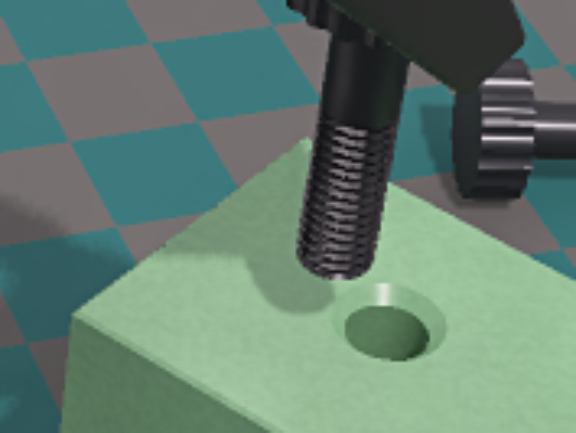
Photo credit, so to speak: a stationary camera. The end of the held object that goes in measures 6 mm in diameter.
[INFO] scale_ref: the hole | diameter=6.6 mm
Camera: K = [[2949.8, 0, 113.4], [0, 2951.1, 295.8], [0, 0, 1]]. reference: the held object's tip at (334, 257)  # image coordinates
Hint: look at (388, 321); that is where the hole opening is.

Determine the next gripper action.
Shift the held object 4.9 mm right and 2.7 mm to the far side. Then guide it straight in.
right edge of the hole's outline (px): (431, 329)
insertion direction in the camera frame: [-0.08, 0.76, 0.65]
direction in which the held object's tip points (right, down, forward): [-0.08, 0.76, 0.65]
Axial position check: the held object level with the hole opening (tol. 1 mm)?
no
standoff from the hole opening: 7.5 mm
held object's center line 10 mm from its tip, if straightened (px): (352, 151)
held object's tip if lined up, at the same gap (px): (403, 246)
